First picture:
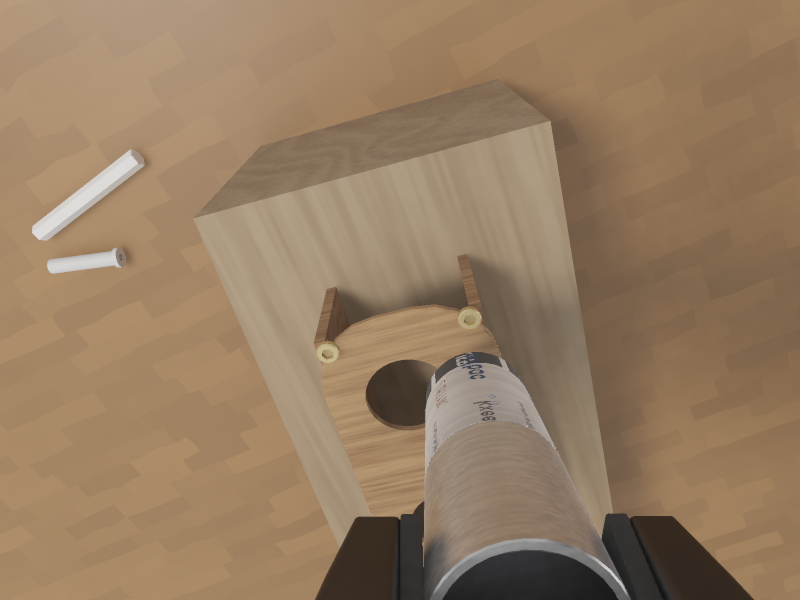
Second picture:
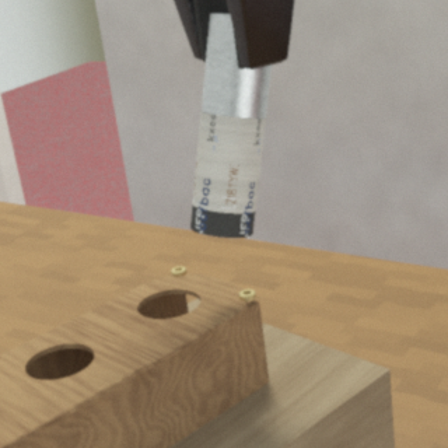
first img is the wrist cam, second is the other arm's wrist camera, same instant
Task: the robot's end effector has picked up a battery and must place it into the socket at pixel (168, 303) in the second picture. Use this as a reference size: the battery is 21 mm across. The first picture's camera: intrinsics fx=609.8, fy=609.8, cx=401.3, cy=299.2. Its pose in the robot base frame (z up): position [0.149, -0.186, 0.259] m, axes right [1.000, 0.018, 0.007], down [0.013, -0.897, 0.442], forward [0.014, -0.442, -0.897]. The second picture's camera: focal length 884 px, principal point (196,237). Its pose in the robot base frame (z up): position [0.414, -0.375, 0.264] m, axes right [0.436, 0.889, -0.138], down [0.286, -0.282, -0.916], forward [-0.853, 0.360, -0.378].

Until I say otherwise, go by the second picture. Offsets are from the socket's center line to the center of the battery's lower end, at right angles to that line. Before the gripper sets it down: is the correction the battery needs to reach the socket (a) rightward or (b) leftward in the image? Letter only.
b

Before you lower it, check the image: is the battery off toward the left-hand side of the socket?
No

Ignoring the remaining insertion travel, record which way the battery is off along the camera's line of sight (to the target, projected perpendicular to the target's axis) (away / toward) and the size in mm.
Toward, 5.6 mm

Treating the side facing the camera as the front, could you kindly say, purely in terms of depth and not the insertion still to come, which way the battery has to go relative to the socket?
Toward the back

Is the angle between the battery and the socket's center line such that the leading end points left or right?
left

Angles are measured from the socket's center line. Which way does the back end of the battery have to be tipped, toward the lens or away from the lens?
Toward the lens

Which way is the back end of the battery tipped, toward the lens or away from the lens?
Away from the lens
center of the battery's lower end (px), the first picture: (475,399)
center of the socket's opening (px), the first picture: (408,396)
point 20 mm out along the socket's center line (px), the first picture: (409,446)
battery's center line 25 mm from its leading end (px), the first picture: (486,448)
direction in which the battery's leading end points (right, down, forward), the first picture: [0.04, -0.17, 0.98]
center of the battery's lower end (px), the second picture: (221,231)
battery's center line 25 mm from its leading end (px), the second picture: (229,157)
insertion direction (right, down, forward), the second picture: [0.14, 0.92, 0.38]
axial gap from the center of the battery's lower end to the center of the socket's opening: 26.0 mm
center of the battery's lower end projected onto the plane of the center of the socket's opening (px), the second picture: (231,301)
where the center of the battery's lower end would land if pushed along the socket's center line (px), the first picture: (463,338)
